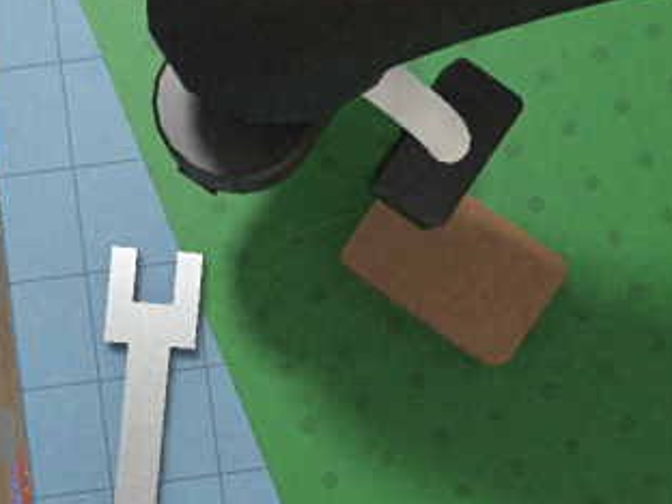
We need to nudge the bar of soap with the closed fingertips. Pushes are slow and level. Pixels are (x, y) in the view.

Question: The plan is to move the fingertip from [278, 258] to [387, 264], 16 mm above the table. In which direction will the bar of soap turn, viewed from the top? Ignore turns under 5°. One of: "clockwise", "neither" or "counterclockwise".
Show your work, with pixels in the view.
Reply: In the view, it goes mostly right.
The center of mass is at [452, 264].
The push's line passes through the center of mass.
Pushing right, through the center of mass, slides it with almost no turn.
Answer: neither
